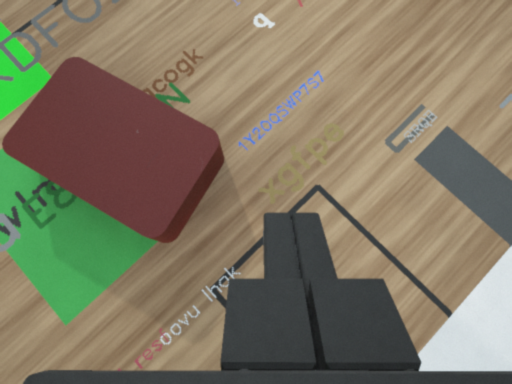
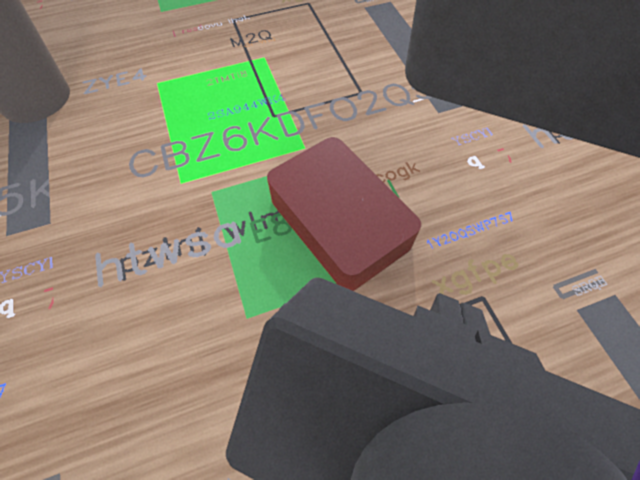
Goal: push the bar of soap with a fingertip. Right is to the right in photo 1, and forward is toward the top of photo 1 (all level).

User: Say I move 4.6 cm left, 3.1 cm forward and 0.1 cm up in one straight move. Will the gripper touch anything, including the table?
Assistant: Yes.

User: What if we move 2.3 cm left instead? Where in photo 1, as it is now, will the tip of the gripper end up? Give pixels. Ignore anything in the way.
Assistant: [237, 228]

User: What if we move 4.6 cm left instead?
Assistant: [184, 228]

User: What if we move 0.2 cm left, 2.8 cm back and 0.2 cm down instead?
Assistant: [286, 294]

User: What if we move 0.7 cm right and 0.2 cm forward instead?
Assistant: [306, 223]

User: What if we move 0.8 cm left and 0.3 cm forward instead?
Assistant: [272, 221]
